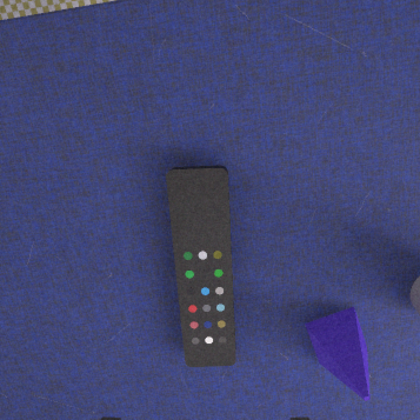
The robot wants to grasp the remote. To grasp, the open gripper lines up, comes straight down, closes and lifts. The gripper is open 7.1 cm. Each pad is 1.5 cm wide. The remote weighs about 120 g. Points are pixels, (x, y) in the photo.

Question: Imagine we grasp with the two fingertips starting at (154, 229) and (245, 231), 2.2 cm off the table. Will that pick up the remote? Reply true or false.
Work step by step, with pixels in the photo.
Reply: Way in: clear.
Between the pads: nothing. They close 0.3 cm short of it.
Answer: false
